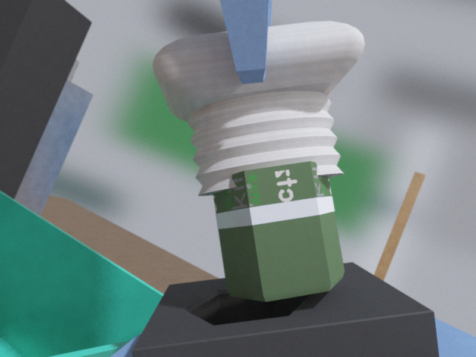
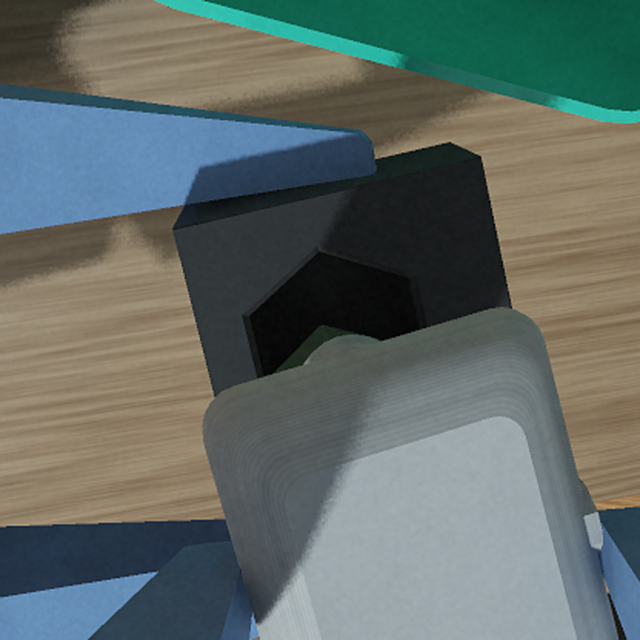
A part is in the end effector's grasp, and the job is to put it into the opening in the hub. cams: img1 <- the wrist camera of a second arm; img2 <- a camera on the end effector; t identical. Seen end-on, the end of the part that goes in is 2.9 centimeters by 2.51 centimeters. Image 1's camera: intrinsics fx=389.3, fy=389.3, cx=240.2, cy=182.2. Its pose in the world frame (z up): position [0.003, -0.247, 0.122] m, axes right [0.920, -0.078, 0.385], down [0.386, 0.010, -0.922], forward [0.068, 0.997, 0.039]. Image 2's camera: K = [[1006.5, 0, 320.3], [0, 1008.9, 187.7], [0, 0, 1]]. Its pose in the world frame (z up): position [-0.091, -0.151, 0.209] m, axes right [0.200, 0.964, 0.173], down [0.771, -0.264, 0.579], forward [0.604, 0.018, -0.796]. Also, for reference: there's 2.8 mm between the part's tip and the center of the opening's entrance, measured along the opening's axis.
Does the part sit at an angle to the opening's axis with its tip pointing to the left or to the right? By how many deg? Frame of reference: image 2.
Left, 5°

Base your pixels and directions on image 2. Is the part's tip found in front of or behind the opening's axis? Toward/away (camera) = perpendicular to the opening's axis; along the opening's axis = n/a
Behind

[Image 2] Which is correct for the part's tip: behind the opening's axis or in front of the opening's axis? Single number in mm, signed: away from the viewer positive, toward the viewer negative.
9.8

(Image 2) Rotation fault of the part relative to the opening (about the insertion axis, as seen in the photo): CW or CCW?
CCW

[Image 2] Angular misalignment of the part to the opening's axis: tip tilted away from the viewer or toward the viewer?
Away

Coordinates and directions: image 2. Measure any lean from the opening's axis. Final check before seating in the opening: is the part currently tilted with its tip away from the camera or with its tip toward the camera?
It is tilted with its tip 2° away from the camera.

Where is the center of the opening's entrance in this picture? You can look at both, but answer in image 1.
(247, 301)

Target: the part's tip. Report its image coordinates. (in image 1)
(287, 286)

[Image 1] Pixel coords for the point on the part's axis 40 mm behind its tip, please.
(261, 125)

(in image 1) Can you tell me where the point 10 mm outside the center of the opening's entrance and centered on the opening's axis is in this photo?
(243, 260)

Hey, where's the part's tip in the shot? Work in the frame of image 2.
(344, 412)

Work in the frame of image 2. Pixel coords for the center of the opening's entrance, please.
(340, 343)

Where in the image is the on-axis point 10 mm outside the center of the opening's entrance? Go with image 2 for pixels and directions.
(345, 363)

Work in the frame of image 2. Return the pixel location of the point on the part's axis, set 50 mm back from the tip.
(418, 556)

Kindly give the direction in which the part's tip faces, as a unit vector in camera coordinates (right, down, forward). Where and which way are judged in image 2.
[-0.13, -0.08, 0.99]

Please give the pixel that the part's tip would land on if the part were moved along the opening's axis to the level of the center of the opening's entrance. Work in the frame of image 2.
(342, 406)

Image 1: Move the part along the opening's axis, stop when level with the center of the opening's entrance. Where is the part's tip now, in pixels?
(288, 298)

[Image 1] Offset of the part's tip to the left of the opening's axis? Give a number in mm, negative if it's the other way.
-10.0

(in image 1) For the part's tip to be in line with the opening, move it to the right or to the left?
Left

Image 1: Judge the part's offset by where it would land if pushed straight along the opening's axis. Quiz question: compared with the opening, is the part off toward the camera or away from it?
Toward it
